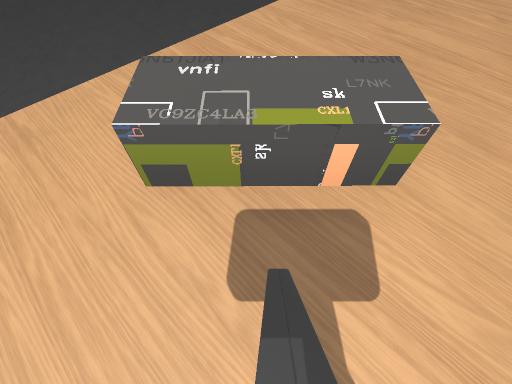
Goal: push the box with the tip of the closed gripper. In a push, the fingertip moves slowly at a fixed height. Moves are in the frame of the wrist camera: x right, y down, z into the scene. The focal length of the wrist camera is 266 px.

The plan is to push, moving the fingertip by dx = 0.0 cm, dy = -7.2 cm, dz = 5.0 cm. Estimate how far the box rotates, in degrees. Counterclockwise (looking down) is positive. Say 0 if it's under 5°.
0

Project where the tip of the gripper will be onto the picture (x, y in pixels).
[271, 136]

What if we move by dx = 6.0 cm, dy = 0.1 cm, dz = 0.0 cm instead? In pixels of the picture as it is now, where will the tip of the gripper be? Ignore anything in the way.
[414, 277]

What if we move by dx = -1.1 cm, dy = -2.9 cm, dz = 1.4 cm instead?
[252, 207]
